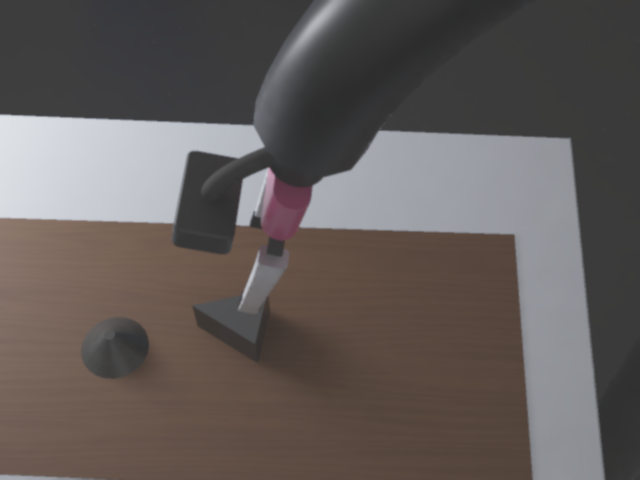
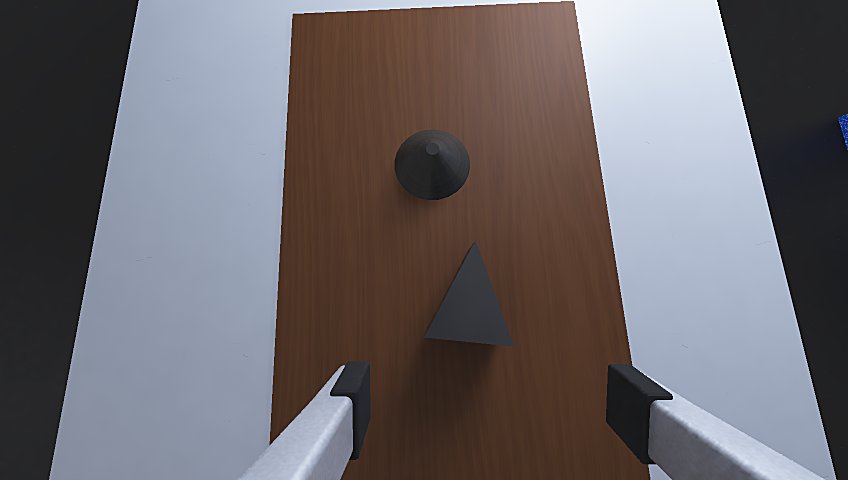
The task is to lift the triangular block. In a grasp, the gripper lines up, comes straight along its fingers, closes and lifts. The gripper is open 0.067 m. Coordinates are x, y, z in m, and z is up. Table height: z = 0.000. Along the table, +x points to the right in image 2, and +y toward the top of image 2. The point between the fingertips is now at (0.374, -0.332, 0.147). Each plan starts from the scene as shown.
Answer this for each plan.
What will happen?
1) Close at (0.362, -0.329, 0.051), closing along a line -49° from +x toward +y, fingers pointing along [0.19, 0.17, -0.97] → The fingers miss it, and close on air.
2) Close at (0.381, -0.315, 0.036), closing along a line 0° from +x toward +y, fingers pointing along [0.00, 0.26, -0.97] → It's held firmly, and lifts cleanly.
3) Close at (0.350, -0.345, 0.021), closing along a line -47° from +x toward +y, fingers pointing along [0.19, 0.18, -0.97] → The fingers miss it, and close on air.
